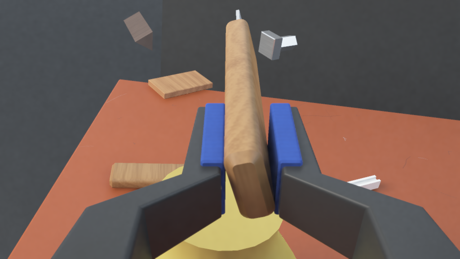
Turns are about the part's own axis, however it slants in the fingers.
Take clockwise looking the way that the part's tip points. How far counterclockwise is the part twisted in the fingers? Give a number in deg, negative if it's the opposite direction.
14

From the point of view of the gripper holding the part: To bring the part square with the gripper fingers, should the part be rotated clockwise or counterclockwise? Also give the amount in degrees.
clockwise, 14 degrees

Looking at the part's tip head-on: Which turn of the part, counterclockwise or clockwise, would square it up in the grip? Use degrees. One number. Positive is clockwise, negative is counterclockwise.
-14
